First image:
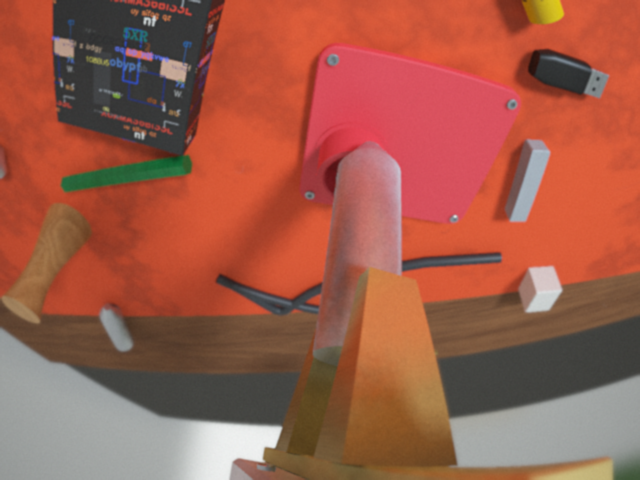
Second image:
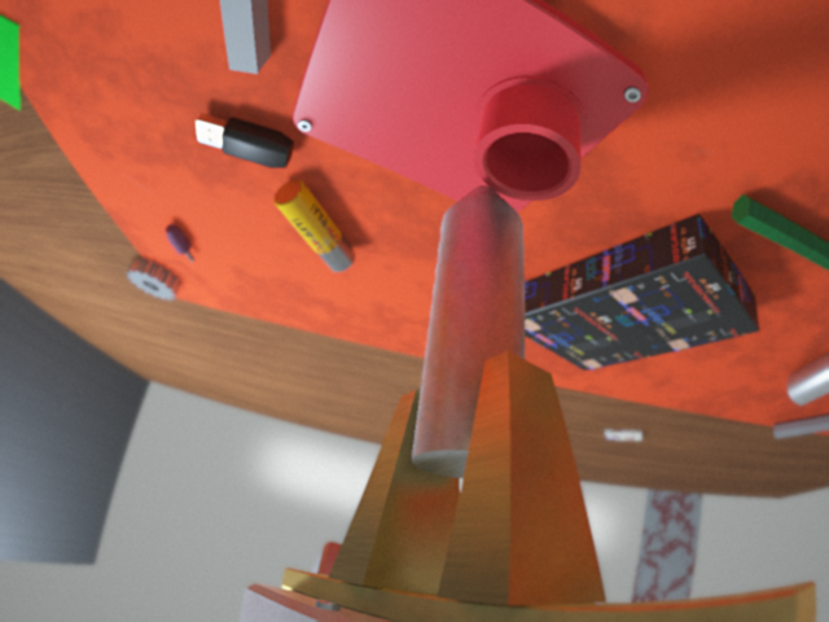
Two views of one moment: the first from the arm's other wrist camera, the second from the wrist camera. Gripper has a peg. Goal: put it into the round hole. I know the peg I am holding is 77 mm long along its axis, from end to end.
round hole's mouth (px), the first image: (352, 180)
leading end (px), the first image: (370, 148)
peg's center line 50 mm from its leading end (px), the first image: (363, 266)
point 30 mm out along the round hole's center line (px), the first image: (351, 235)
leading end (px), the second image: (483, 194)
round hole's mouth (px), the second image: (526, 165)
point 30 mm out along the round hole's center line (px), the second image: (515, 258)
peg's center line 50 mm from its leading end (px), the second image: (475, 347)
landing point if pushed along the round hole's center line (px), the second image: (484, 192)
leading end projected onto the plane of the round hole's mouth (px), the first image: (370, 147)
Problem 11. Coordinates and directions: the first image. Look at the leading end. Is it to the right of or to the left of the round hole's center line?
right
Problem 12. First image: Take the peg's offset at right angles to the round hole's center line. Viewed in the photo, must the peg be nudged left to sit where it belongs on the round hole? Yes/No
Yes
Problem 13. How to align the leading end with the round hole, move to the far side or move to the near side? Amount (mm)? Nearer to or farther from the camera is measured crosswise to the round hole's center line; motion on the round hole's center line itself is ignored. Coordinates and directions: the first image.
far side, 16 mm
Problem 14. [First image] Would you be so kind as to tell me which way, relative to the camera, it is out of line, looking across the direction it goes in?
Toward the camera
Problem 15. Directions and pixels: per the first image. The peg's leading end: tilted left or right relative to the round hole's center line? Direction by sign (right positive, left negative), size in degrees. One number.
+4
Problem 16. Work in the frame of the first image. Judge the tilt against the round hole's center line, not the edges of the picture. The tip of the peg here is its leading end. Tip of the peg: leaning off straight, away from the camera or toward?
Toward
